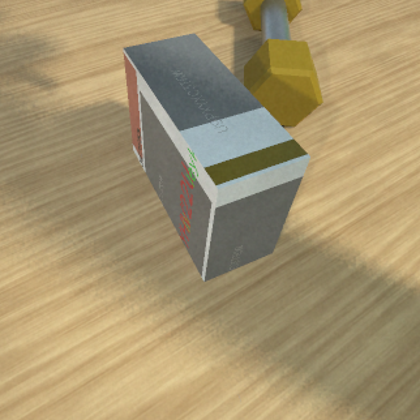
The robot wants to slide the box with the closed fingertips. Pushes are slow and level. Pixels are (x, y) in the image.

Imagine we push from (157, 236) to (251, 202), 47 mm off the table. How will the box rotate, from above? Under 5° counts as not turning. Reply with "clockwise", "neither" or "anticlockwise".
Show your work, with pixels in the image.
In the image, it goes mostly right.
The center of mass is at (199, 152). Projected to the push's height, it's at (200, 140).
The push's line passes below the center of mass.
Pushing right, below the center of mass, turns it counterclockwise.
Answer: anticlockwise
